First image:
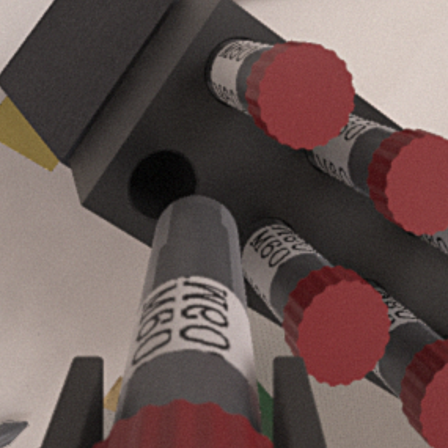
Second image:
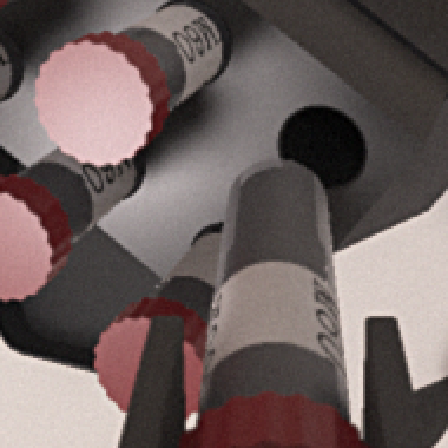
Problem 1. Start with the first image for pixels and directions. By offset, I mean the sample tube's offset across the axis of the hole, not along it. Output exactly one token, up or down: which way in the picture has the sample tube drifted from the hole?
down
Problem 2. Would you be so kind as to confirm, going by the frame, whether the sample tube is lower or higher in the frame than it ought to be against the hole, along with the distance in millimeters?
Lower, 1.8 mm
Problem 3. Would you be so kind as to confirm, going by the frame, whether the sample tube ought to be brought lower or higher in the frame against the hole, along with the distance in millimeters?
Higher, 1.8 mm
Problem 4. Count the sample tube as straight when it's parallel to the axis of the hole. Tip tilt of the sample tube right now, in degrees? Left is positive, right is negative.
-16.5°
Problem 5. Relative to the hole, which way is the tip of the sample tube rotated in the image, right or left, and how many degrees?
Right, 16.5 degrees
